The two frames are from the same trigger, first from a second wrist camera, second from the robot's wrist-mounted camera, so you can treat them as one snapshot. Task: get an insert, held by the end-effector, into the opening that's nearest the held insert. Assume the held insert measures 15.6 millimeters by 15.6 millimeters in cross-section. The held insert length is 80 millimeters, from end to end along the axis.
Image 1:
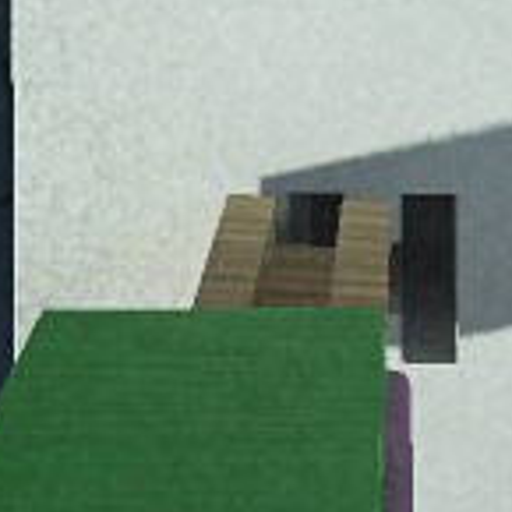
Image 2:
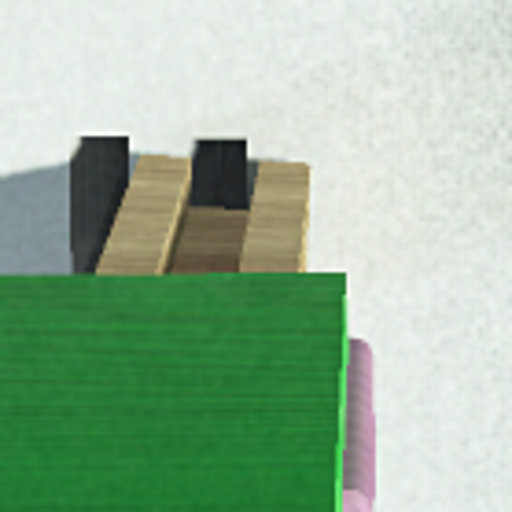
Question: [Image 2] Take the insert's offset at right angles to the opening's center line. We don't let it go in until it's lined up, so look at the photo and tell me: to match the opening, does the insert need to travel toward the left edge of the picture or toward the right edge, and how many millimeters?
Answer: Toward the left edge, 6.2 mm

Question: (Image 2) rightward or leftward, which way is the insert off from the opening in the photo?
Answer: rightward

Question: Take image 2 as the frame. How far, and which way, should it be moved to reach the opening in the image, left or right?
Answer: 6.2 mm left

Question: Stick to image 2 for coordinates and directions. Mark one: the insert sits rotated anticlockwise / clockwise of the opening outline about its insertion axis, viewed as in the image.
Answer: clockwise

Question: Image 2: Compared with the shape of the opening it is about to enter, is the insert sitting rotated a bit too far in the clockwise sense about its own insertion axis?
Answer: Yes
